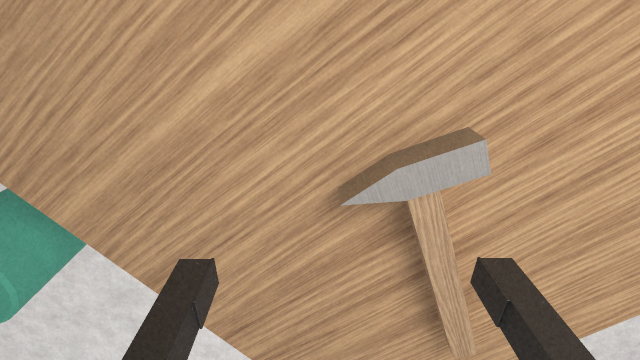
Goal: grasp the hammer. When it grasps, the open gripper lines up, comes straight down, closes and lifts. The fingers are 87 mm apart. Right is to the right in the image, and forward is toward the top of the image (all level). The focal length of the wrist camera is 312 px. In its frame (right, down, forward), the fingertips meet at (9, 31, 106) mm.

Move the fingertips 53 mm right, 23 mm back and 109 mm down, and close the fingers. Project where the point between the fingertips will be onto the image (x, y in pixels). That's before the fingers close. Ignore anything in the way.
(407, 181)

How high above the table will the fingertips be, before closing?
11 mm

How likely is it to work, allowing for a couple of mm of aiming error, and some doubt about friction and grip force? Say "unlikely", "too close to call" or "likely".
too close to call

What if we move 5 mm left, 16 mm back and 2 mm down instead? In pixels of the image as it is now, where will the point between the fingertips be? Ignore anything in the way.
(330, 297)

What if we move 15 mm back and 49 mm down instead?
(336, 222)
